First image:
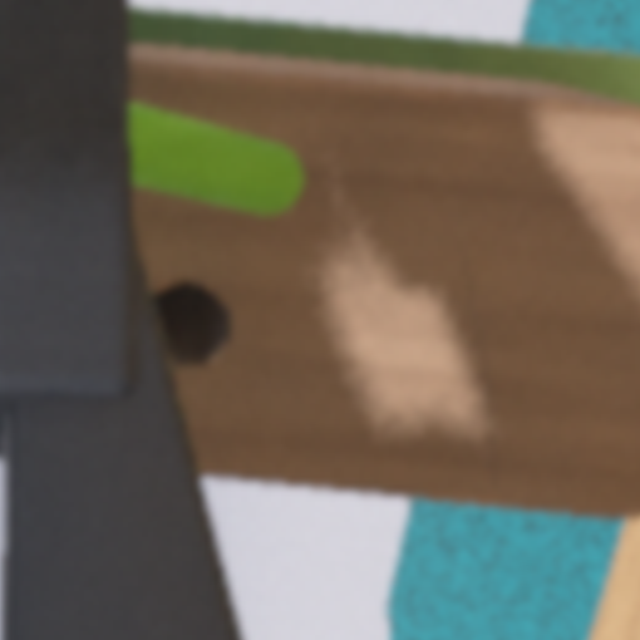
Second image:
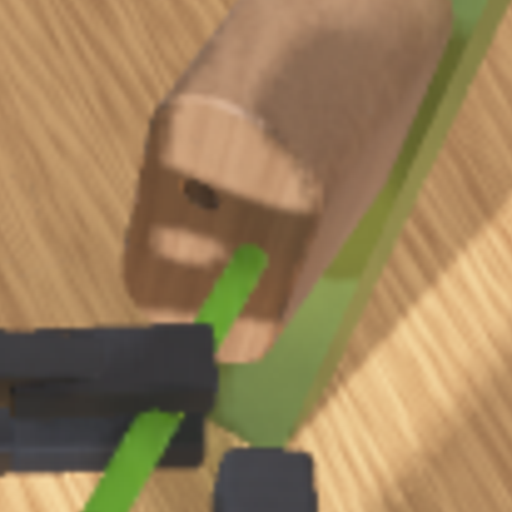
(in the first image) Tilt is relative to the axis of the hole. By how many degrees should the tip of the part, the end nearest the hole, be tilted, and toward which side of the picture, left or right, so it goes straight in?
31° to the left

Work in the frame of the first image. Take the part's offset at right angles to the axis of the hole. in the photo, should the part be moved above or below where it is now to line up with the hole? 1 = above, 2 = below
2

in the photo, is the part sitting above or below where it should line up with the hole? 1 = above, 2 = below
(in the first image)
1

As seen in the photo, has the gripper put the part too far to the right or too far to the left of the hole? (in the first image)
It has put it too far to the right.

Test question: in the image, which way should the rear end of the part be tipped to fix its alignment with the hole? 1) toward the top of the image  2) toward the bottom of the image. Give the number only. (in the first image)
2

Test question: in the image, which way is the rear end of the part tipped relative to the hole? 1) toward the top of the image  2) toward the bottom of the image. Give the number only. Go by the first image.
1

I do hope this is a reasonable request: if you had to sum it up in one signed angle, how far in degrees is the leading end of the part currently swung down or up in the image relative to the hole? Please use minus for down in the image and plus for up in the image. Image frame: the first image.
-10°
